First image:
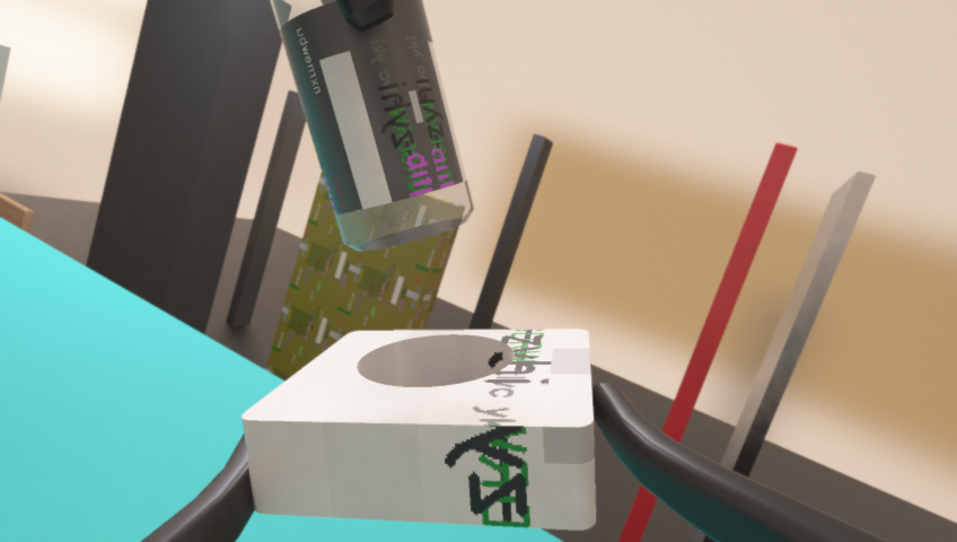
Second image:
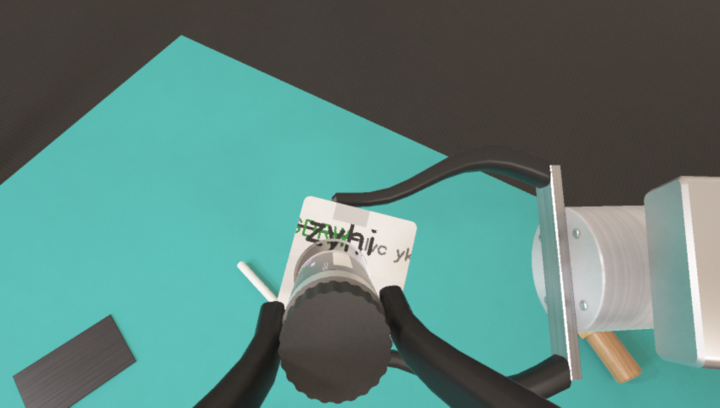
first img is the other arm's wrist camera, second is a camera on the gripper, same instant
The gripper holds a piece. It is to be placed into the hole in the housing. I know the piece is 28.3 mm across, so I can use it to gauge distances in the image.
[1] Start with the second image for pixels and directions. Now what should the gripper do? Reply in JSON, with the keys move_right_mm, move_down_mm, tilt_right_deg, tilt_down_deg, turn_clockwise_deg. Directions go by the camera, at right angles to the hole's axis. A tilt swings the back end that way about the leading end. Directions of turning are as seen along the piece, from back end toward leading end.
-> {"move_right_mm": -0.3, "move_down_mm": -3.1, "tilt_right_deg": -1, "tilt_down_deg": -11, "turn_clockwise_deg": 0}
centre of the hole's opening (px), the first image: (436, 357)
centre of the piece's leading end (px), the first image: (412, 234)
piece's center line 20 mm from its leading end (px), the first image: (386, 139)
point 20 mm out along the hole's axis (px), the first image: (429, 268)
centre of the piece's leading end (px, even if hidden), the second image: (332, 285)
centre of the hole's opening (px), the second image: (332, 276)
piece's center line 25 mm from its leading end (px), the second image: (333, 302)
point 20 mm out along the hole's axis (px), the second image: (332, 277)
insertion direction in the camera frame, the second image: [-0.06, 0.16, 0.99]
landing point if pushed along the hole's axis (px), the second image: (332, 283)
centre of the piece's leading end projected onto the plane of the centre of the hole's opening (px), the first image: (422, 359)
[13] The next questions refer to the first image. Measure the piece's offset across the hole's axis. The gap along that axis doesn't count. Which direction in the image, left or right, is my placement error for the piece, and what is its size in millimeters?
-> Left, 3.1 mm
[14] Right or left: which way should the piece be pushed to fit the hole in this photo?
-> It should be pushed to the right.
